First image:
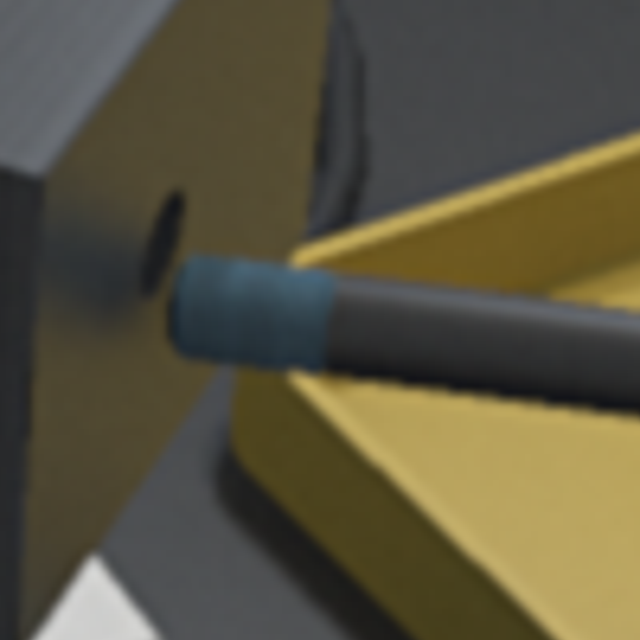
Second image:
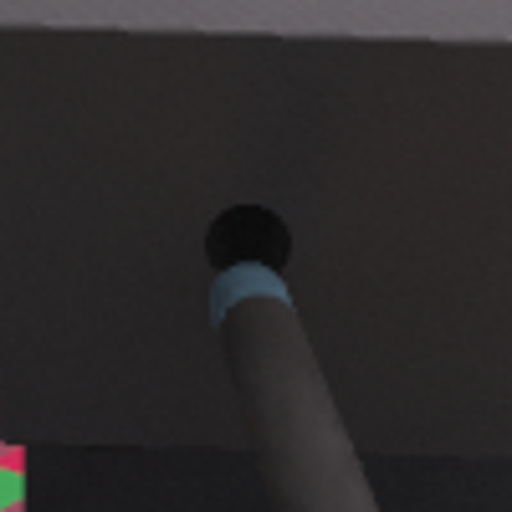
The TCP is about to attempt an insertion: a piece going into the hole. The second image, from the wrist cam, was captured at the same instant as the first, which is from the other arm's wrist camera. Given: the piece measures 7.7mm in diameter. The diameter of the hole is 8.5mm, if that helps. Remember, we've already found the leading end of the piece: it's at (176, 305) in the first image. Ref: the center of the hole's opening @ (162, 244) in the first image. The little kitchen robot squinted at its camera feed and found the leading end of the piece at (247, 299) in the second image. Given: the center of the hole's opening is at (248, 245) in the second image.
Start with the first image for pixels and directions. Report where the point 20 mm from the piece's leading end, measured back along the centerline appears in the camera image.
(441, 339)
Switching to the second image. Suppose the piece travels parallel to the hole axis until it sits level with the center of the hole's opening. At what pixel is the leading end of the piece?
(247, 293)
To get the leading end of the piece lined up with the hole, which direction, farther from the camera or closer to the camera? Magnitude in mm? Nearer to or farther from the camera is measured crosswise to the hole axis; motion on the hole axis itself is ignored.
5.0 mm closer
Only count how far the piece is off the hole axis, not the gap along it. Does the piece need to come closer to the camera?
Yes.
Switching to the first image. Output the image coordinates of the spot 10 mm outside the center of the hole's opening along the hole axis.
(290, 280)
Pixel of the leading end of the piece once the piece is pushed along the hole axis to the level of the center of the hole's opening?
(158, 300)
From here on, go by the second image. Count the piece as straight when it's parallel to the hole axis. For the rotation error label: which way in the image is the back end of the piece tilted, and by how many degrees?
Right, 6.0°
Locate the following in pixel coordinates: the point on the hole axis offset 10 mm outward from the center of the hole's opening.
(246, 281)
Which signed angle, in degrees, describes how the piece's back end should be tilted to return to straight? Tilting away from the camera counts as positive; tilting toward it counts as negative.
+5.8°
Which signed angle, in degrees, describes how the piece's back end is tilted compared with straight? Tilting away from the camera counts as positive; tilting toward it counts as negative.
-5.8°
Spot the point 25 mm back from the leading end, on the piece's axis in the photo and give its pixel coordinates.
(274, 373)
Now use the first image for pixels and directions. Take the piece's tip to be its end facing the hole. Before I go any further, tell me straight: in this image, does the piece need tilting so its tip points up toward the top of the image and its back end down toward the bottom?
Yes
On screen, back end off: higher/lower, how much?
Higher, 8.2°
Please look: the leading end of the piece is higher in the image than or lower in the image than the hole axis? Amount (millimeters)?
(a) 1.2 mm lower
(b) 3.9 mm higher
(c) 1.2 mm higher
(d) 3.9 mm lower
d
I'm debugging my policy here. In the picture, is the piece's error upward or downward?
Downward
